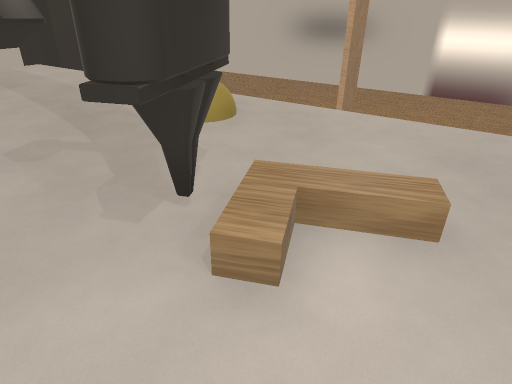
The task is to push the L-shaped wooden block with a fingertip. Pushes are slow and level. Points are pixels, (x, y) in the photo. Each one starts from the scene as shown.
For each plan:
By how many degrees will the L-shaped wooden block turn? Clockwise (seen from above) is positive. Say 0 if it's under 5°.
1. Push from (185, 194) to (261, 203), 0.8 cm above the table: 0
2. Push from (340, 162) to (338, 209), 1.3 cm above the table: 17
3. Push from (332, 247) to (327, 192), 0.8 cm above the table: -14
